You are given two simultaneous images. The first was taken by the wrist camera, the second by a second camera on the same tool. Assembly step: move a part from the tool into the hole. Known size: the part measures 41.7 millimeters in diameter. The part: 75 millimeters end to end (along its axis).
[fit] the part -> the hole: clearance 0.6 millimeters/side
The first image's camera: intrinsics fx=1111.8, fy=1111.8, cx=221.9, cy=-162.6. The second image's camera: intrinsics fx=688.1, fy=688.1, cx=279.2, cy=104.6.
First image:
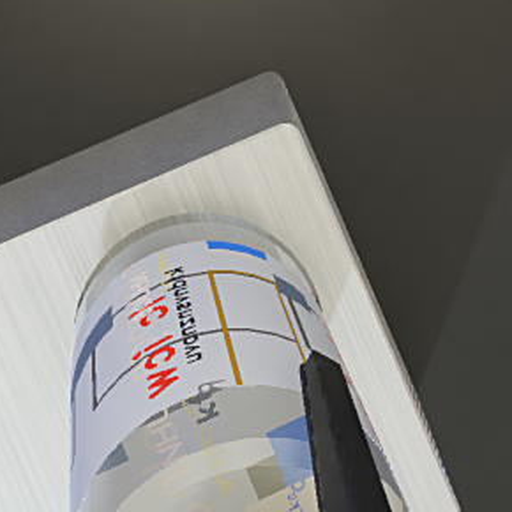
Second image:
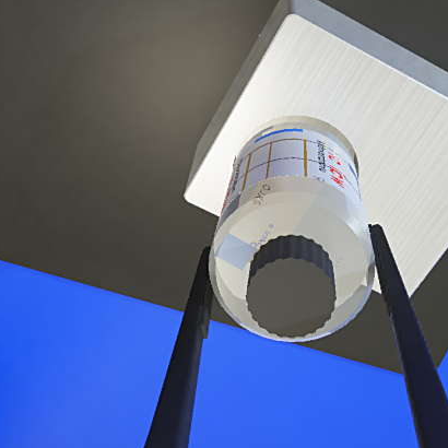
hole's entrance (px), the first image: (199, 337)
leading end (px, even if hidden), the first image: (196, 337)
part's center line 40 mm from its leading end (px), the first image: (228, 493)
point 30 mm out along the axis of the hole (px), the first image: (199, 434)
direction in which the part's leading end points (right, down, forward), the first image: [-0.13, -0.07, 0.99]
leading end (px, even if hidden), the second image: (294, 179)
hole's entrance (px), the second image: (295, 173)
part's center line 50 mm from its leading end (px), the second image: (292, 248)
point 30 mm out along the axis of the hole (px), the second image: (297, 220)
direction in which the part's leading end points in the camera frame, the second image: [0.03, -0.26, 0.96]
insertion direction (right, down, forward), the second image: [0.01, -0.38, 0.93]
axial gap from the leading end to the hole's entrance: 2.5 mm
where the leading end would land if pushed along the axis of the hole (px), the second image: (294, 176)
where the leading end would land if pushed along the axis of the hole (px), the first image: (196, 331)
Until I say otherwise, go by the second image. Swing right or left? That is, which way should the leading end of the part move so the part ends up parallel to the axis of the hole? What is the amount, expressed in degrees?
left, 1°
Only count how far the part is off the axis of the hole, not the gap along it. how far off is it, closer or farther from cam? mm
farther, 1.1 mm
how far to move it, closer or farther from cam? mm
closer, 1.1 mm
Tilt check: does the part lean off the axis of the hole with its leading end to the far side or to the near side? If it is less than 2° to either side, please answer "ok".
far side
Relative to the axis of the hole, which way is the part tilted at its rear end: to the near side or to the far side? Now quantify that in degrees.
near side, 7°
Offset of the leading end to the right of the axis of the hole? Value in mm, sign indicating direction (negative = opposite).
-0.6
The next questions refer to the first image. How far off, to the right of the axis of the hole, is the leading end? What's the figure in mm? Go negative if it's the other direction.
-0.5
